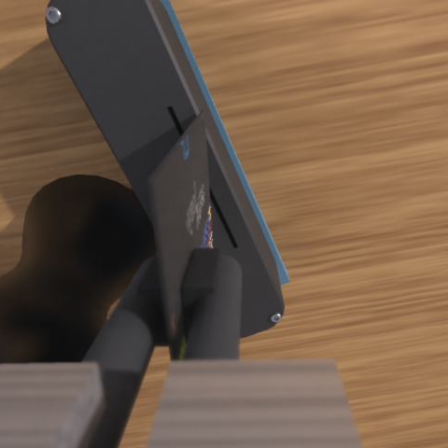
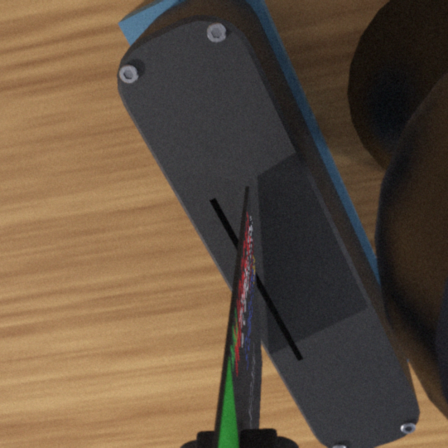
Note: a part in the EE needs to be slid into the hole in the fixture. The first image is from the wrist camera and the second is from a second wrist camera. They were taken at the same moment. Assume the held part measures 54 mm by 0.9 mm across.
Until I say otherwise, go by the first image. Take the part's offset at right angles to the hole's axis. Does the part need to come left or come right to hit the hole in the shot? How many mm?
Left, 1.7 mm

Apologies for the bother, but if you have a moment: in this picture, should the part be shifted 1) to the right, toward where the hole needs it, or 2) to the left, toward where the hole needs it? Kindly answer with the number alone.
2

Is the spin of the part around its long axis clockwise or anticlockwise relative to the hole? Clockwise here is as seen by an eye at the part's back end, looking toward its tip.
clockwise

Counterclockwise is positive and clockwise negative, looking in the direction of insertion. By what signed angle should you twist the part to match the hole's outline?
+22°

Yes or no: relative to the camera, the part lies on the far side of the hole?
Yes

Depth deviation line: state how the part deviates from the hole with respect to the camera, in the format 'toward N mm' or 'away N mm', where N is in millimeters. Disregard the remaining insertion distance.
away 2.0 mm
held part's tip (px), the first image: [208, 190]
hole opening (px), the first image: [205, 183]
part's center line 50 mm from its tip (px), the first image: [194, 251]
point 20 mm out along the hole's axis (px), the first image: [200, 200]
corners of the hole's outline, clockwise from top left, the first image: [167, 109], [172, 107], [237, 245], [233, 247]
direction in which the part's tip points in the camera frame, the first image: [-0.03, -0.43, 0.90]
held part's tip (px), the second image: [254, 280]
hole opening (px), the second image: [259, 284]
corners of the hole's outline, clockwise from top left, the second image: [210, 202], [216, 199], [302, 357], [297, 359]
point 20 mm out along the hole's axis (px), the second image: [256, 331]
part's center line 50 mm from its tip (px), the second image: [243, 421]
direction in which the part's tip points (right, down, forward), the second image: [0.02, -0.47, 0.88]
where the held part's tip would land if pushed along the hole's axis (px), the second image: [254, 277]
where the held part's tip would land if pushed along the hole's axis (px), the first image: [208, 189]

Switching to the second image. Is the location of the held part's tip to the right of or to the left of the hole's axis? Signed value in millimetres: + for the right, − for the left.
-1.3

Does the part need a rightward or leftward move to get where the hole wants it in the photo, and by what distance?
Rightward, 1.3 mm
